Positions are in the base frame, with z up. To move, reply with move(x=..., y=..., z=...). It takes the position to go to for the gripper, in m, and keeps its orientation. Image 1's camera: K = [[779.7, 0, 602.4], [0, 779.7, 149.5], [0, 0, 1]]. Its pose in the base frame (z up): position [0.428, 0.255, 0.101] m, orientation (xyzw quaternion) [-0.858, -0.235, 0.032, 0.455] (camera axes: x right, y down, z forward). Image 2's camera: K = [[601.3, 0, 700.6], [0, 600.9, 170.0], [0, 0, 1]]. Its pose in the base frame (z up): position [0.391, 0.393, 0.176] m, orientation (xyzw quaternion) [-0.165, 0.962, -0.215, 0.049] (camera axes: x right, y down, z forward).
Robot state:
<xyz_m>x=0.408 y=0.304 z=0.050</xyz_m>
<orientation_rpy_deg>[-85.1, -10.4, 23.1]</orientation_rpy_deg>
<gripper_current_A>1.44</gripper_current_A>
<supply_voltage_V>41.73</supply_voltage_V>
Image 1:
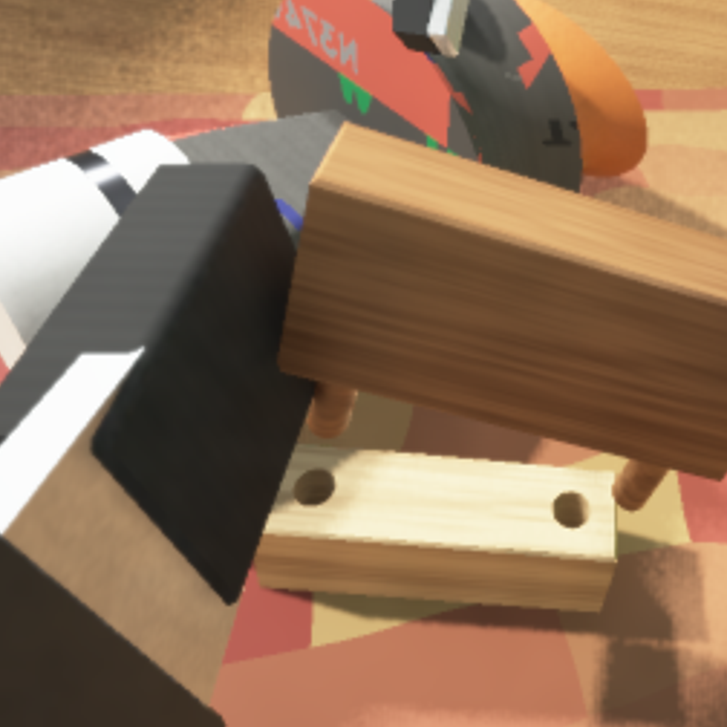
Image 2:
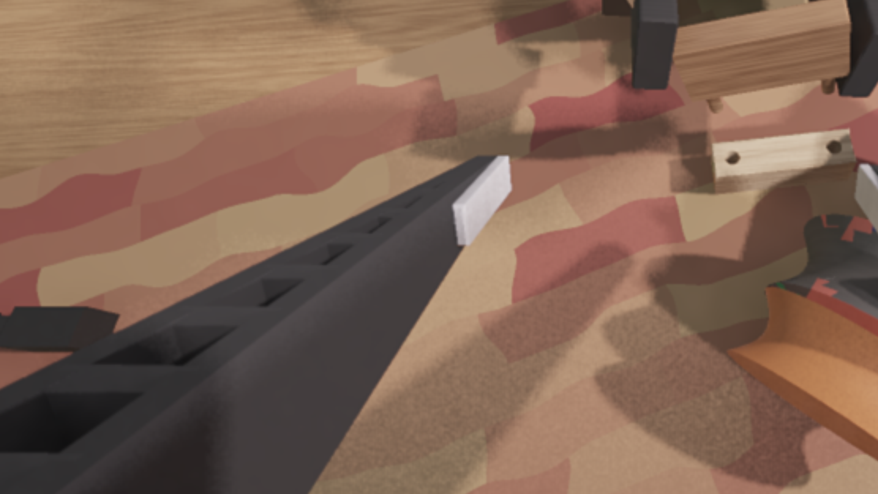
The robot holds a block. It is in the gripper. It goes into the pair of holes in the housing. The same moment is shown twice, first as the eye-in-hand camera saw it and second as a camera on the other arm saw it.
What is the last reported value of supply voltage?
41.73 V

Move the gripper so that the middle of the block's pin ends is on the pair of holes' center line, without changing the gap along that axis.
move(x=0.401, y=0.309, z=0.050)
